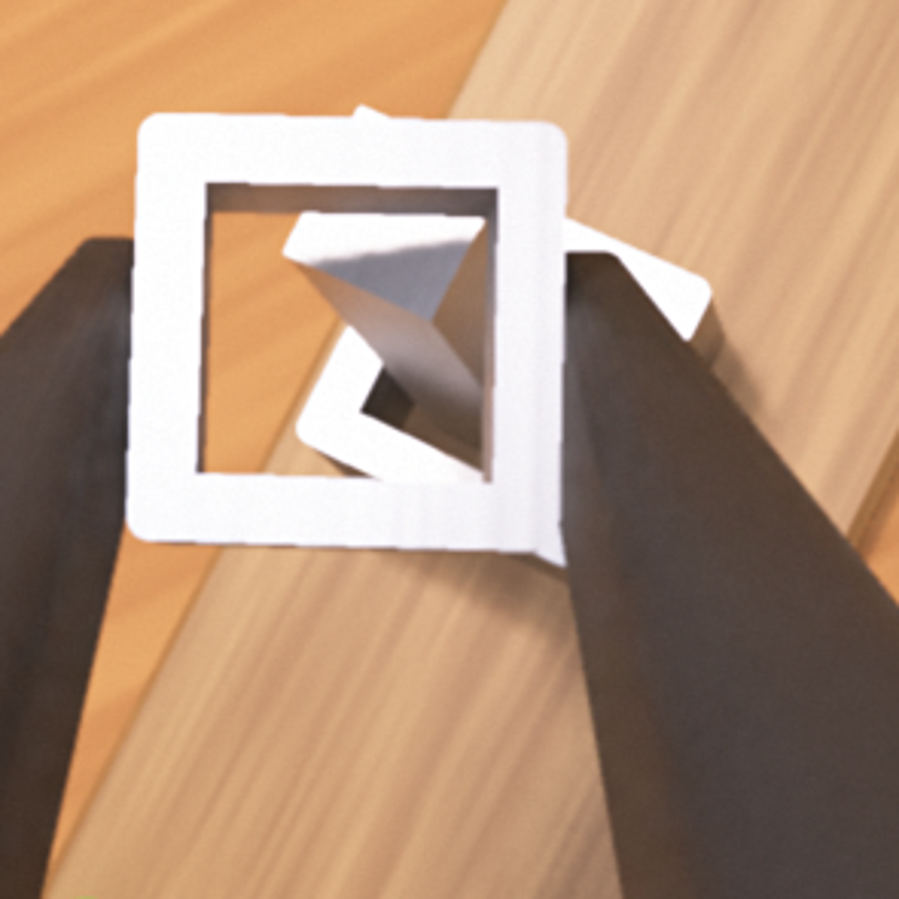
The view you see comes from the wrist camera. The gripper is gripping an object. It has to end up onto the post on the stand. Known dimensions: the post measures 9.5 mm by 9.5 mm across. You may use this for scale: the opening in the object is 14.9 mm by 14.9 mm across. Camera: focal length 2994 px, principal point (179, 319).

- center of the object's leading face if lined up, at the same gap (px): (378, 189)
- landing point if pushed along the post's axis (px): (364, 371)
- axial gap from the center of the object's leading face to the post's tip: 4.6 mm
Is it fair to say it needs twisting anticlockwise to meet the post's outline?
No
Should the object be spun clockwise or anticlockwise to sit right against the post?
clockwise
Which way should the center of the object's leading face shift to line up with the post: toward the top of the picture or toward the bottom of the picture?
up
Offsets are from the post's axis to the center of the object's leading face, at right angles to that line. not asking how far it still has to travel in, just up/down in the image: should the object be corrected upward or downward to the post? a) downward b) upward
b
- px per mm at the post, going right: 17.6
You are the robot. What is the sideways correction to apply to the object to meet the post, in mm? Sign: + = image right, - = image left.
+1.9 mm
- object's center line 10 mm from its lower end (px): (347, 335)
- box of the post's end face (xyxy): [283, 107, 507, 321]
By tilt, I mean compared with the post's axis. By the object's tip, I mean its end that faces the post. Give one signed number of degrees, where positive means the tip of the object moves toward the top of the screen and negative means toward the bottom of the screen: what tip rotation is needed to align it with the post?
-9
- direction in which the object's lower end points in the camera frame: [0.05, 0.10, 0.99]
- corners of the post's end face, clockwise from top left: (360, 107), (507, 171), (430, 321), (283, 253)
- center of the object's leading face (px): (346, 352)
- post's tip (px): (394, 212)
